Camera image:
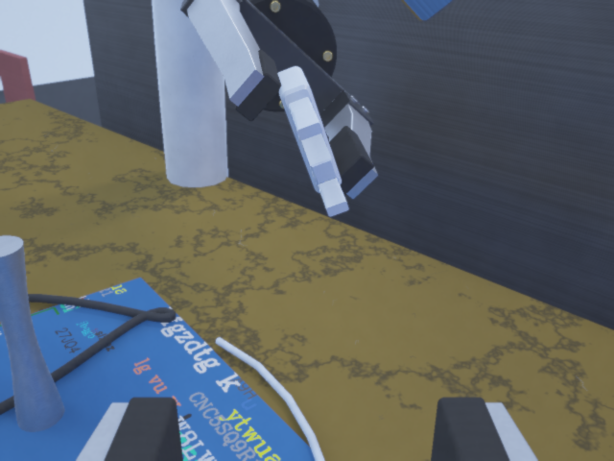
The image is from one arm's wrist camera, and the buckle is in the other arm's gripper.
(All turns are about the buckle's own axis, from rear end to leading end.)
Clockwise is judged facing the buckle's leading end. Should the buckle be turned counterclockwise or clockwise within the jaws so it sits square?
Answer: Counterclockwise
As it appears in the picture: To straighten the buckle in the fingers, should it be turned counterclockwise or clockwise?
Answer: Counterclockwise
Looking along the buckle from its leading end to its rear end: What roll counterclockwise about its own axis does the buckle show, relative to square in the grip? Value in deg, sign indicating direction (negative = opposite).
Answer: -28.2
